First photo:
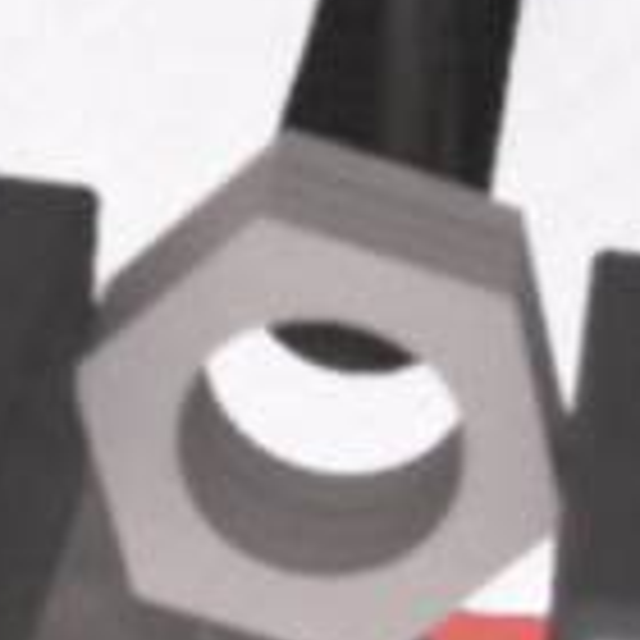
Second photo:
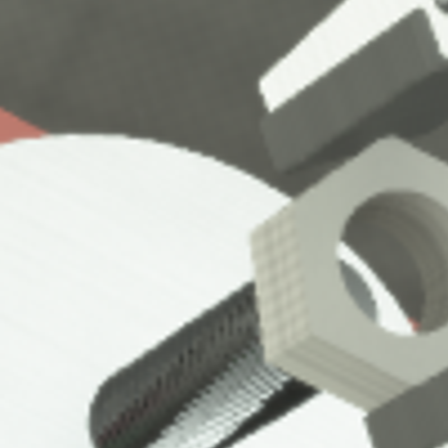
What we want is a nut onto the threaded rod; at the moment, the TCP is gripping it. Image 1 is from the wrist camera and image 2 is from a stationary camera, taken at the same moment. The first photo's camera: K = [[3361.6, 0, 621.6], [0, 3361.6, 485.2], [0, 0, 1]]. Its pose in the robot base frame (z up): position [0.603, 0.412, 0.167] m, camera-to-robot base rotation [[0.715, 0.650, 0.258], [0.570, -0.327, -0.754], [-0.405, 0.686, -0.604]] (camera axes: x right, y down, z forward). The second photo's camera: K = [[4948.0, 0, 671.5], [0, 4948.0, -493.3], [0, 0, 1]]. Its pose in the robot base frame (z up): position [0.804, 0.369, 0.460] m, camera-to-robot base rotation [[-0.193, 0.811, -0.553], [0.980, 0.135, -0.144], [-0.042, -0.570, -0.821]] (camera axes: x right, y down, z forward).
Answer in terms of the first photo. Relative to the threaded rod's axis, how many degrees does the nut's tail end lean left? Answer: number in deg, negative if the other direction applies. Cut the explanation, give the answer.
-0.4
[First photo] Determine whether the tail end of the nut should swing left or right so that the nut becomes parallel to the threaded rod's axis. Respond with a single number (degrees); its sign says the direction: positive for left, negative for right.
0.4
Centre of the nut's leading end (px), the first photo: (341, 349)
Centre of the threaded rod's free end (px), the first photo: (358, 272)
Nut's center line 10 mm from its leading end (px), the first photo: (320, 449)
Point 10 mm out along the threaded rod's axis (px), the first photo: (337, 361)
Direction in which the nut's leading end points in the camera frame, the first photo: [0.02, -0.46, 0.89]
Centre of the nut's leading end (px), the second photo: (358, 291)
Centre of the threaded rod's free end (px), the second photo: (319, 315)
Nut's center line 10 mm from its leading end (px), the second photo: (405, 262)
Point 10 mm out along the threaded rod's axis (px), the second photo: (365, 286)
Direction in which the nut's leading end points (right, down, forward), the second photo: [-0.45, 0.37, 0.81]
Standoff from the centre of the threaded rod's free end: 8.6 mm
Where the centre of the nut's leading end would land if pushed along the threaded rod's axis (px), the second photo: (319, 316)
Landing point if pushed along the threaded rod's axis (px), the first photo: (359, 273)
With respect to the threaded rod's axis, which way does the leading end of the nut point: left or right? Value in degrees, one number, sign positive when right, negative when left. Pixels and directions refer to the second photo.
-0.2
